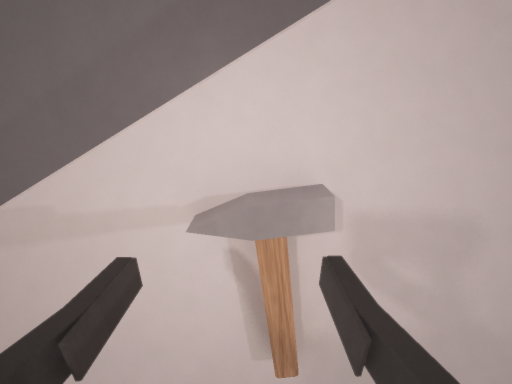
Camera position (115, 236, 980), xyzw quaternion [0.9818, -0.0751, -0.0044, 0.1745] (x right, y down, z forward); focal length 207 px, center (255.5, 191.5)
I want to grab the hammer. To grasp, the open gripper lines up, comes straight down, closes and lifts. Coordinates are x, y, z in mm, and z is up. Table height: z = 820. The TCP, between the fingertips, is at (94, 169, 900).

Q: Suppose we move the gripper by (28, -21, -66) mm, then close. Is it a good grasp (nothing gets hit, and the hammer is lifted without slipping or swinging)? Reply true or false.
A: false

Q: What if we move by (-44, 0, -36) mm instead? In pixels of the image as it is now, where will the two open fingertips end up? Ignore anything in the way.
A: (101, 241) and (234, 240)

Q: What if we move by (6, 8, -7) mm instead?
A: (154, 247) and (328, 246)

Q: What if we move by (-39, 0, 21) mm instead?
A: (13, 323) and (237, 320)

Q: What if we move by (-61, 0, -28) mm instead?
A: (66, 252) and (207, 251)

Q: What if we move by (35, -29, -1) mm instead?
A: (225, 304) and (388, 303)

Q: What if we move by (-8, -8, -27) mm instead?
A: (153, 252) and (293, 251)
